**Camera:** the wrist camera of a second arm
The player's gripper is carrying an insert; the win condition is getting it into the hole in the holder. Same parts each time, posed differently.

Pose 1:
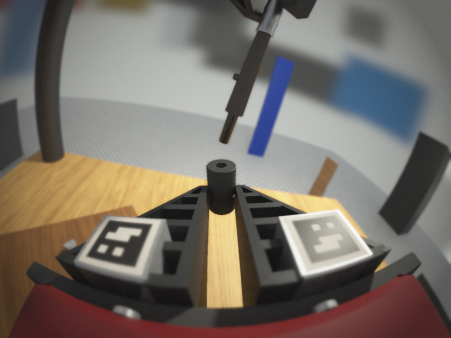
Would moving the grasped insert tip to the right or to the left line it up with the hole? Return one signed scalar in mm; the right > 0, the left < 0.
-1.0
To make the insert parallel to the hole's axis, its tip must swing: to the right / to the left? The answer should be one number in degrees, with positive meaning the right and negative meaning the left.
18
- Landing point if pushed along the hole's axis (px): (223, 166)

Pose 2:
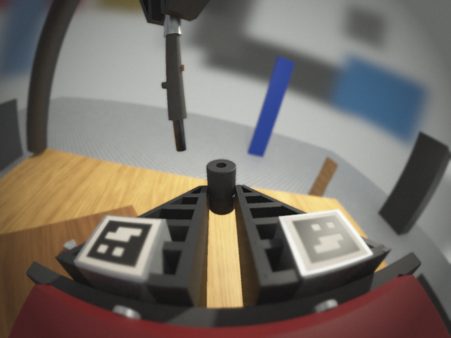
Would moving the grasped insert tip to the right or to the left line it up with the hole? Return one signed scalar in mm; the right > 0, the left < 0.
15.4
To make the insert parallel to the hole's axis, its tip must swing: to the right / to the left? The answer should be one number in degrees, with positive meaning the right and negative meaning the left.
-1
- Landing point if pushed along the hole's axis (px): (183, 170)
